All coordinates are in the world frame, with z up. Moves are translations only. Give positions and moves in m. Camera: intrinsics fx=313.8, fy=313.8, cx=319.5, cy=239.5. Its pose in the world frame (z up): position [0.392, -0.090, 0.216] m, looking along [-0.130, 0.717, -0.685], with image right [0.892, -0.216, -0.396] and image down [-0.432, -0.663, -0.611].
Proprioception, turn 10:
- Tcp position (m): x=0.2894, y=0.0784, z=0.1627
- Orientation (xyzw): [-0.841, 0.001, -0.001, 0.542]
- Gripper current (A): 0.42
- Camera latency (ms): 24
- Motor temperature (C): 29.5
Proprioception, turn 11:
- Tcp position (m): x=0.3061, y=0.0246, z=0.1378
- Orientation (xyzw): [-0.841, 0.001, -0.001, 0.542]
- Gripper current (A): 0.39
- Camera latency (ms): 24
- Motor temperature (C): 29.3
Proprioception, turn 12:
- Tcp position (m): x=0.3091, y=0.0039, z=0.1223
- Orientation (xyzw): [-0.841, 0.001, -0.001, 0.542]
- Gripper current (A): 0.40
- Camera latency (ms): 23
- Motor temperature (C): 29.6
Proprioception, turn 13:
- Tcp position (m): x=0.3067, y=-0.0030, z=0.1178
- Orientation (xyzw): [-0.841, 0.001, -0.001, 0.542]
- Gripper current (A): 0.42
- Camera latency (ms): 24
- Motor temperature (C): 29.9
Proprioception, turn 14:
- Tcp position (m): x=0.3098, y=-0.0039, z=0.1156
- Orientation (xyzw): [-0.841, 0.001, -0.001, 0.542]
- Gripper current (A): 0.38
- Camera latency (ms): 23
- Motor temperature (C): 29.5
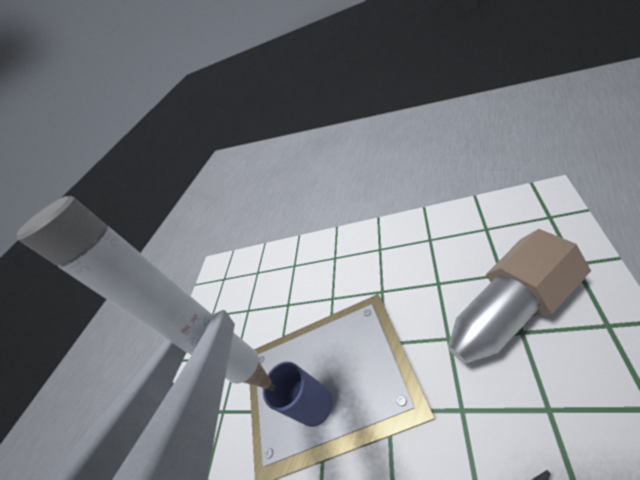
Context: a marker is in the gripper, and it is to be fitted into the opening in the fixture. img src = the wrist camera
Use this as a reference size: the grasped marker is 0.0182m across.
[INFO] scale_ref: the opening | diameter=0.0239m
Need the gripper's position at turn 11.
x=0.3061, y=0.0246, z=0.1378
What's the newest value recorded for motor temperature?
29.5 C
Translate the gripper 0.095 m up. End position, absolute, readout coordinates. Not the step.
x=0.3098, y=-0.0039, z=0.2106
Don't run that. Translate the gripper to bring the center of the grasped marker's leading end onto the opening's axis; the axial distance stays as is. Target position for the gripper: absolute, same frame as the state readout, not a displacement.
x=0.3137, y=-0.0022, z=0.1156
